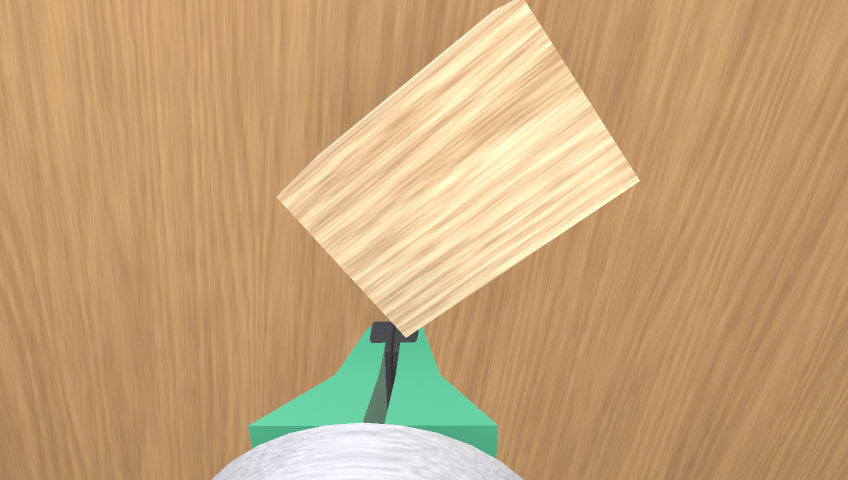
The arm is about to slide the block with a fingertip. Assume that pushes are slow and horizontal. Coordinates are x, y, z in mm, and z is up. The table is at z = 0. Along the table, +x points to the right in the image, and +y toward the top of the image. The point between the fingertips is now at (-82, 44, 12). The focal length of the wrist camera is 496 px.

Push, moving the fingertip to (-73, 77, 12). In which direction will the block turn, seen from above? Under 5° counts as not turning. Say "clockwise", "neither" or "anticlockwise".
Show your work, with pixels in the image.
The push goes from (396, 352) to (426, 245).
In the image, it goes mostly up.
The center of mass is at (451, 165). Projected to the push's height, it's at (450, 157).
The push's line passes through the center of mass.
Pushing up, through the center of mass, slides it with almost no turn.
Answer: neither
